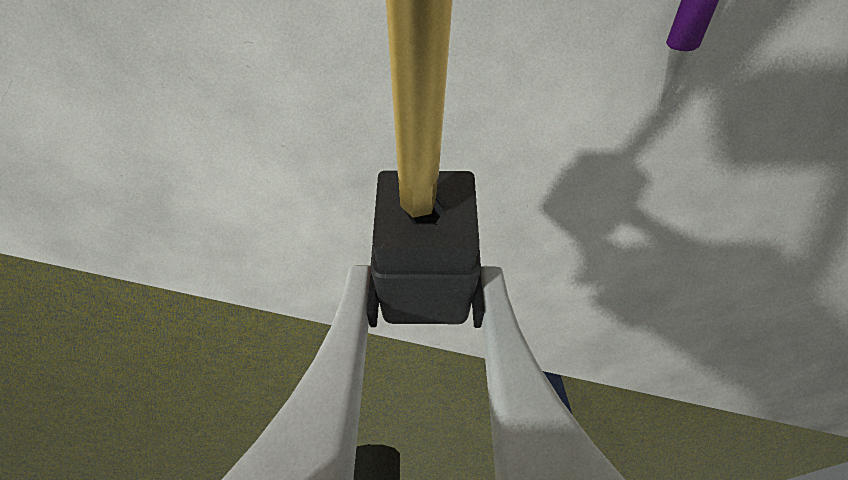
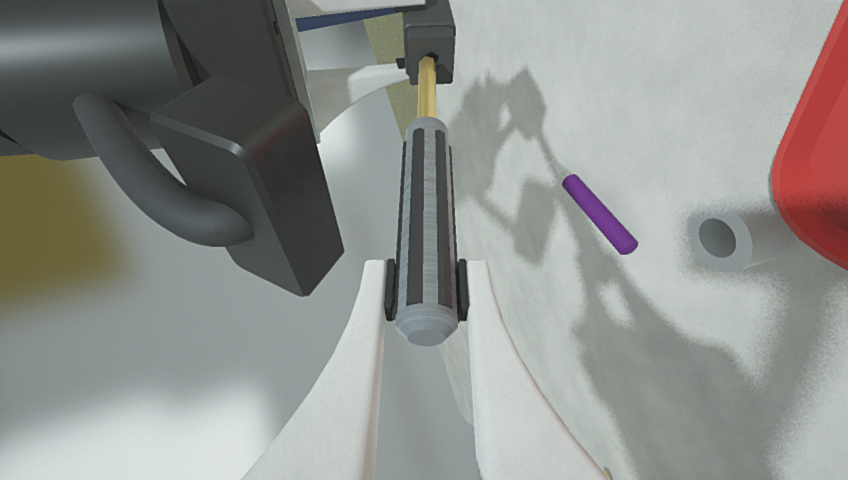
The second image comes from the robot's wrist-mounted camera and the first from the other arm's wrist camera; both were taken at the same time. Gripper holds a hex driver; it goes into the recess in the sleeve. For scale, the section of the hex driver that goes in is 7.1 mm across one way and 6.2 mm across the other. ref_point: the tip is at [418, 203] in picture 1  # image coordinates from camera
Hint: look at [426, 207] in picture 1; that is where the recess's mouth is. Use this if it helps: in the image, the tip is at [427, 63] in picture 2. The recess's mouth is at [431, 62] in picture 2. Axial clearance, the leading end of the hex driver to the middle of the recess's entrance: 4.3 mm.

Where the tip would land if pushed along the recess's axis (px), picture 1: [418, 215]
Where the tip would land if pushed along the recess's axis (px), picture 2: [426, 58]
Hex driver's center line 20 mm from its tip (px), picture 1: [418, 133]
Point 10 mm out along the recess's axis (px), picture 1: [426, 176]
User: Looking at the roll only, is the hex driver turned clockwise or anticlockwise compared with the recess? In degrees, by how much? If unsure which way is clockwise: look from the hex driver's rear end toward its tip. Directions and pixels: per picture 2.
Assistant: 15° anticlockwise
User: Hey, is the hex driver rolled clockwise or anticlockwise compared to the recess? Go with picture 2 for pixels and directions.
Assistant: Anticlockwise
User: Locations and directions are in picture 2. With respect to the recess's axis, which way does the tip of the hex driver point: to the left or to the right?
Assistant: Right
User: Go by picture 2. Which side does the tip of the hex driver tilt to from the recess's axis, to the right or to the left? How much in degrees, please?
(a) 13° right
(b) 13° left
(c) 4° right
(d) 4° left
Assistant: c
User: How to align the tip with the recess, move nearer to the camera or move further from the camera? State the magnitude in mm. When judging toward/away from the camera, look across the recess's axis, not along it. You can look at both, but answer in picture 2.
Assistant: 1.8 mm further
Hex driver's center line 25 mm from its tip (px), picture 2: [427, 96]
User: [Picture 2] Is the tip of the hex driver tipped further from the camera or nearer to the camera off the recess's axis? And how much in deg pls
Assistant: 0°
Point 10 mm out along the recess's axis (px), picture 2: [433, 73]
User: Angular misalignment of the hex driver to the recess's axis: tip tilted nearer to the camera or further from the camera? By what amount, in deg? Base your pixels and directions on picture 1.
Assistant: 4° further
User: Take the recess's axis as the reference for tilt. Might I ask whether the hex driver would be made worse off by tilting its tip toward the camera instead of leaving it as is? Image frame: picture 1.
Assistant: No
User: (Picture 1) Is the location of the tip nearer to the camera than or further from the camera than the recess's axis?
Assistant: Nearer
